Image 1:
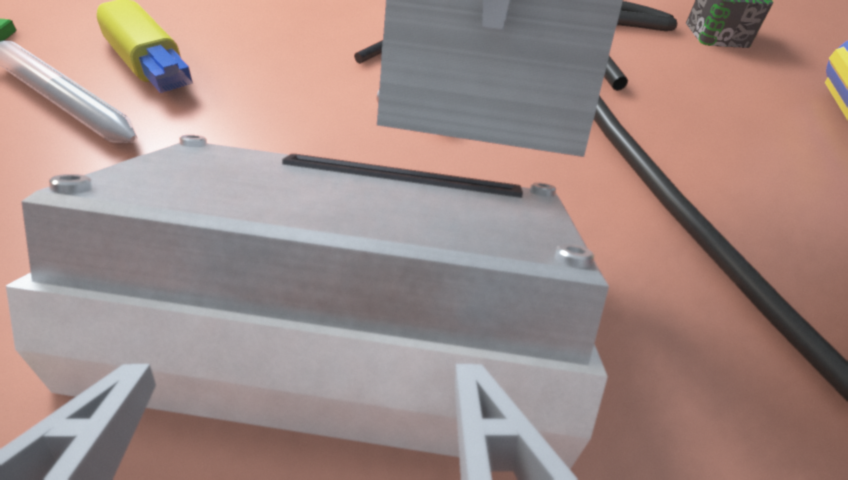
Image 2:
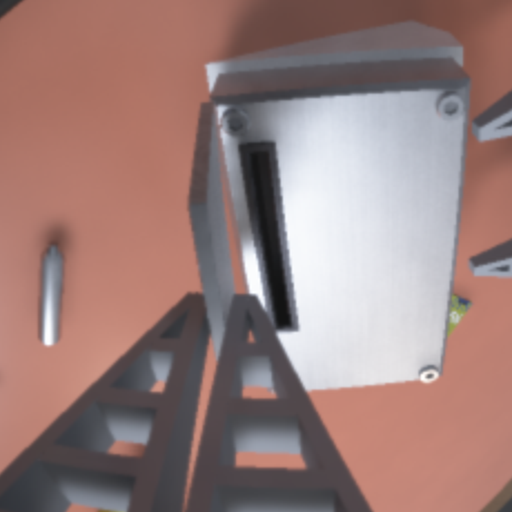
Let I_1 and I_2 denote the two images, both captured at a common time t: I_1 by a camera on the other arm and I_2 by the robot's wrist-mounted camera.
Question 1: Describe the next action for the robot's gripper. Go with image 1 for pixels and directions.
Tilt the held tile's tail end 6° away from the viewer, pivoting on its leading end. Twist it 4° anticlockwise, as seen from its tail end. Move the held tile 18.2 mm to the left and 8.8 mm toward the viewer. Then push it straight in.
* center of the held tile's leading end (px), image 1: [478, 140]
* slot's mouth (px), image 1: [403, 172]
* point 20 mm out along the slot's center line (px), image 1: [412, 92]
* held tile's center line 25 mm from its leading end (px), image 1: [494, 40]
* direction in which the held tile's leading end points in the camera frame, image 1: [-0.11, 0.89, 0.44]
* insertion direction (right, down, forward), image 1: [-0.12, 0.93, 0.34]
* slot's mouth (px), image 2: [271, 251]
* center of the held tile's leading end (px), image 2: [220, 216]
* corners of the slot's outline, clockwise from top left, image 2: [249, 154], [266, 153], [290, 326], [277, 327]
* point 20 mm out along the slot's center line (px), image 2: [269, 306]
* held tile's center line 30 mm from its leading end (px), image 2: [219, 310]
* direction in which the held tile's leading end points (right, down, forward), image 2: [-0.17, -0.49, 0.85]
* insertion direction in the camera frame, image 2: [-0.07, -0.50, 0.86]
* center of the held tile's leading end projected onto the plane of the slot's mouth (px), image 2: [224, 194]
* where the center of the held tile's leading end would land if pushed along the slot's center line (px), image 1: [473, 174]
